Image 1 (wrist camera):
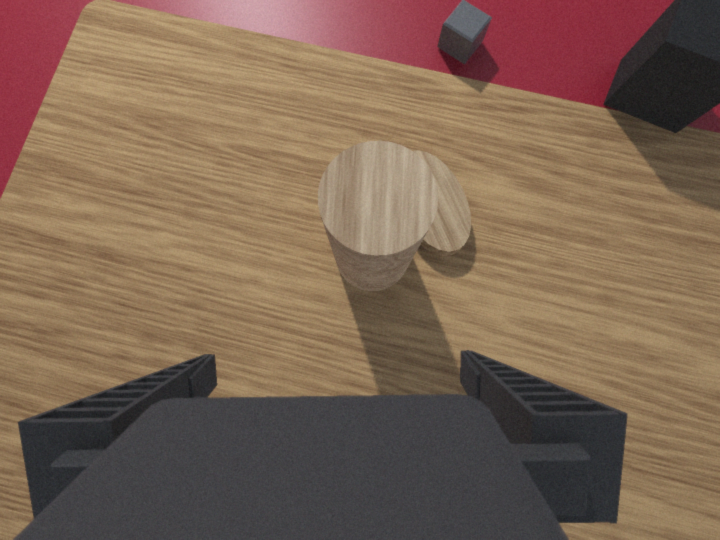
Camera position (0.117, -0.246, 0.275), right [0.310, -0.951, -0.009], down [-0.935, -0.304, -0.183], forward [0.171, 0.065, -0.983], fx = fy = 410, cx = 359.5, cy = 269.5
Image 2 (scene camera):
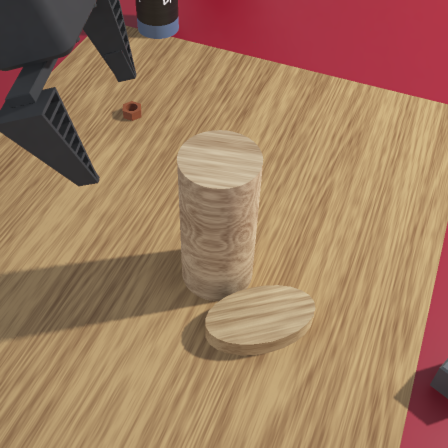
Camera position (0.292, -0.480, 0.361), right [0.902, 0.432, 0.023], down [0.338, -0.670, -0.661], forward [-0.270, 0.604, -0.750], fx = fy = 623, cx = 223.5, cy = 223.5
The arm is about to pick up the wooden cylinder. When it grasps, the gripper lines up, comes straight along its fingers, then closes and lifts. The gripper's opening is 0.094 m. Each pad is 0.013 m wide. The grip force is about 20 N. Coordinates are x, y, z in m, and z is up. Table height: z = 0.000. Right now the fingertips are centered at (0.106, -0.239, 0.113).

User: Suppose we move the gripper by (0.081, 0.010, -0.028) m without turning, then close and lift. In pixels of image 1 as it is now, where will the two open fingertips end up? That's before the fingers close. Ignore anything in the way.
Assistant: (278, 197) and (471, 194)

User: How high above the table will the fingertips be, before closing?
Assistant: 0.085 m

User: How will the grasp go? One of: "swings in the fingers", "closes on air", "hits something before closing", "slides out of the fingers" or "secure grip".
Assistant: secure grip
